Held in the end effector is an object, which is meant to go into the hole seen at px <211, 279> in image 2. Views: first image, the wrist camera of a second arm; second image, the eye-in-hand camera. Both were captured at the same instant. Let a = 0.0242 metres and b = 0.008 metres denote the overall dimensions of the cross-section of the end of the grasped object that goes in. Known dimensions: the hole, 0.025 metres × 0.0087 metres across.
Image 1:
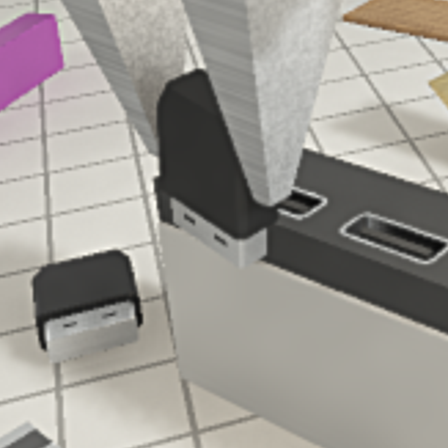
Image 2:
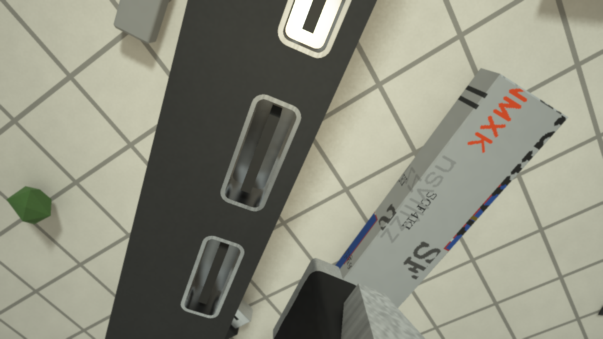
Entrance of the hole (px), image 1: (275, 195)
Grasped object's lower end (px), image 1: (219, 237)
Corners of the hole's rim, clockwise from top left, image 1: (226, 190), (251, 175), (326, 200), (301, 217)
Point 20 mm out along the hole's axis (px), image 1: (267, 121)
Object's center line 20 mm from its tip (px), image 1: (218, 164)
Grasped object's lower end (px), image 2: (305, 300)
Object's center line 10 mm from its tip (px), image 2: (309, 328)
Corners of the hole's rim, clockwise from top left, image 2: (208, 237), (242, 248), (213, 316), (183, 307)
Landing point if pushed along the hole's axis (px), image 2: (305, 291)
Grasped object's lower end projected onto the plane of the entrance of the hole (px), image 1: (220, 249)

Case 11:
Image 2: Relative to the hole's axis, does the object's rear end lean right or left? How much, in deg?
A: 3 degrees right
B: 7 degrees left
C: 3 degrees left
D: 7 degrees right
A

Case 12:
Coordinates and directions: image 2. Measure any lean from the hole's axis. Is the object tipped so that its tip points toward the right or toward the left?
Its tip points toward the left.

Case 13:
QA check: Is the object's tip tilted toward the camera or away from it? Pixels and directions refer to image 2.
The tip is tilted 9° away from the camera.

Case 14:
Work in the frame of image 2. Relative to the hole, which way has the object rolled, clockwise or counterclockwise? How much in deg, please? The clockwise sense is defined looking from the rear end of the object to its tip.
4 degrees clockwise
